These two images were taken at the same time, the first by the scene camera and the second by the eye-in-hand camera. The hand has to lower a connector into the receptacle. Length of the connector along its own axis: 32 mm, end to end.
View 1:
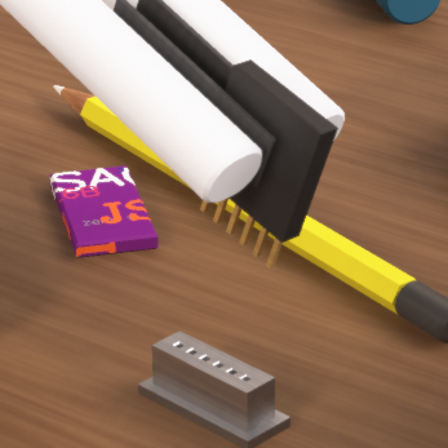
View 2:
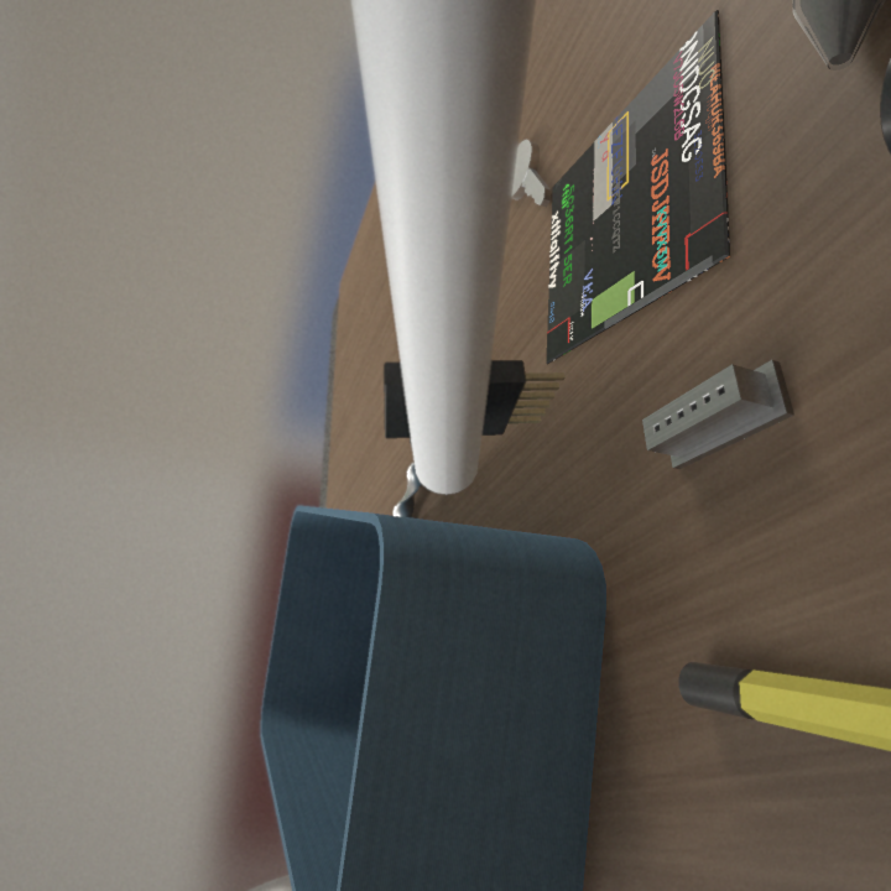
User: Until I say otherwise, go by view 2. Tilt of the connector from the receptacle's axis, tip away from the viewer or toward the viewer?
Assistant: toward
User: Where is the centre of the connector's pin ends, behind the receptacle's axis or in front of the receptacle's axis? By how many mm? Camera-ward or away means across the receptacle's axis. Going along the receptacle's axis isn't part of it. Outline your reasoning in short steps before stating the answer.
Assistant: View 2: tip at [551, 399], receptacle at [686, 410]
View 1: tip at [236, 237], receptacle at [212, 361]
Let g be the gap along the axis, d the offset away from view 2's camera, and s the offset downward in view 2
s ≈ 3.9 mm
In view 2 it looks 24.1 mm out along the axis: 0.74 g + 0.67 d - 0.01 s = 24.1
In view 1 it looks 22.1 mm out along the axis: 0.86 g - 0.5 d + 0.09 s = 22.1
Solving: g = 28.2 mm, d = 4.9 mm
Final answer: behind, 4.9 mm
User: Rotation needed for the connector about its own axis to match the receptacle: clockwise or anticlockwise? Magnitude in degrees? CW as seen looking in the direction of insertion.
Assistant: 0°
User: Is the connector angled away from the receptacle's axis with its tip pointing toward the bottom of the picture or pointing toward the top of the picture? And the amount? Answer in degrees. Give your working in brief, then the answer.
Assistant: Tip at [551, 399]
30 mm back along its center line: [395, 403]
If it were straight, that would be at [404, 366]
The difference has a component of 39.5 px toward the bottom of the picture
At about 5.53 px/mm, that's 39.5 / 5.53 = 7.1 mm
Its rear end leans asin(7.1 / 30) = 14° that way, so its tip points toward the top of the picture
Final answer: up, 14°
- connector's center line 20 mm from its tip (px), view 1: [266, 150]
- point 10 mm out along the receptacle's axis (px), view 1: [211, 314]
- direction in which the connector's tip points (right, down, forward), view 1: [-0.23, 0.81, 0.54]
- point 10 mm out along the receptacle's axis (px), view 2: [647, 401]
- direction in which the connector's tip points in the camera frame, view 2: [0.99, -0.03, 0.12]
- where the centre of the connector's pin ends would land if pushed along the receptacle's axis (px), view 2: [665, 425]
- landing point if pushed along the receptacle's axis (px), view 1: [238, 372]
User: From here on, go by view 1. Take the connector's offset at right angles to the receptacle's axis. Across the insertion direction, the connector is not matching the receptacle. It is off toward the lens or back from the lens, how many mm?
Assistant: Toward the lens, 4.0 mm.
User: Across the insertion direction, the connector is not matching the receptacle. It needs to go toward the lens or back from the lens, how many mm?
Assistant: Back from the lens, 4.0 mm.
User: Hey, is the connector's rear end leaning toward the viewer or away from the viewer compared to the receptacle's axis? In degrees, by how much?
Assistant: toward, 9°
